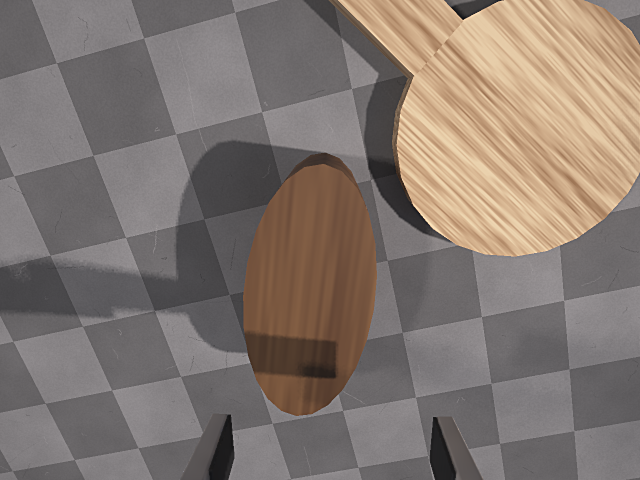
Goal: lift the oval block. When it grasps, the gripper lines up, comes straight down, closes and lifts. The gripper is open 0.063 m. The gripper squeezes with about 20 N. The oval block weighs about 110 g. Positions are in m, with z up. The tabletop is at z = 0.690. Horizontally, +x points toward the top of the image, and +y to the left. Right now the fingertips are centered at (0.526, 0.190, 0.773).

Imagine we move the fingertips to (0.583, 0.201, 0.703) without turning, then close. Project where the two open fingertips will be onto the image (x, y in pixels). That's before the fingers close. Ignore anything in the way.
(237, 212) and (379, 212)

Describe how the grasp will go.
It's held firmly, and lifts cleanly.

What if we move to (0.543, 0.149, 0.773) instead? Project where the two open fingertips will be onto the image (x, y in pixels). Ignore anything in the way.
(361, 392) and (571, 394)

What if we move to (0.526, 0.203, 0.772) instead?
(194, 433) and (390, 436)

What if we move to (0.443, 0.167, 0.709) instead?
(313, 473) and (433, 475)

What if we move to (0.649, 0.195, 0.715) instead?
(234, 43) and (407, 41)
